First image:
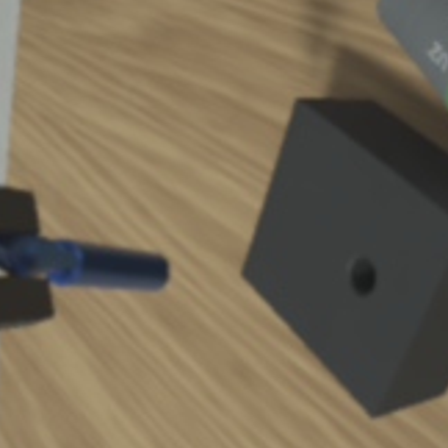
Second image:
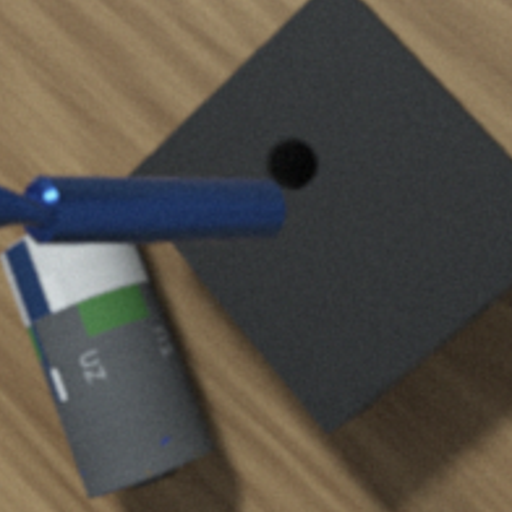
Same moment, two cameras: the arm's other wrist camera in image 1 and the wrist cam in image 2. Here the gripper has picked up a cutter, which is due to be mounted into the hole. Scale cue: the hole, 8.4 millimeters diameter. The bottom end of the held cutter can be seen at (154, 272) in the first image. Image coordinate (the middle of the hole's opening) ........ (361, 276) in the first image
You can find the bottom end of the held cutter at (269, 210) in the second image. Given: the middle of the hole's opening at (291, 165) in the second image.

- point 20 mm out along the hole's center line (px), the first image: (294, 287)
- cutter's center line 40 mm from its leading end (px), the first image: (40, 259)
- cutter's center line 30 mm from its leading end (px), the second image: (69, 210)
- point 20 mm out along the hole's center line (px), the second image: (256, 157)
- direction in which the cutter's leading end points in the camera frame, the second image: [0.83, 0.00, 0.55]
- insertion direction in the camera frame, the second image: [0.39, 0.03, 0.92]
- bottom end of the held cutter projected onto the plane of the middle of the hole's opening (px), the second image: (351, 217)
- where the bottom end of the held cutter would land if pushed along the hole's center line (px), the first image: (323, 249)
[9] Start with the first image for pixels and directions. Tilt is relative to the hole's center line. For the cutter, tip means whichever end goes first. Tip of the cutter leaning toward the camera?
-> No
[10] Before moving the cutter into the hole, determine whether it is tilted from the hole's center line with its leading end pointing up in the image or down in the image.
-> down
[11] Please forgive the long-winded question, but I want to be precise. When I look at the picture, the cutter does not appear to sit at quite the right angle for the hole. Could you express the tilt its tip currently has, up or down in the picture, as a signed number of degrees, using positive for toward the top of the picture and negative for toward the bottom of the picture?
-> -6°
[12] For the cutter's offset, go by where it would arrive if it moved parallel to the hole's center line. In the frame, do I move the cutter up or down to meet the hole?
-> down
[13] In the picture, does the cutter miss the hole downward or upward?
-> It misses upward in the picture.
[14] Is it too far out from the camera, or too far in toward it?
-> Too far out from the camera, 11 mm.
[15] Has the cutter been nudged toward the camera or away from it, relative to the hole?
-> Away from it
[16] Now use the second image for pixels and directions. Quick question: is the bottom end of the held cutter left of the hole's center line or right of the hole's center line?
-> right
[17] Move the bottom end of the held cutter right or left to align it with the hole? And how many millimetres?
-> left, 10 mm
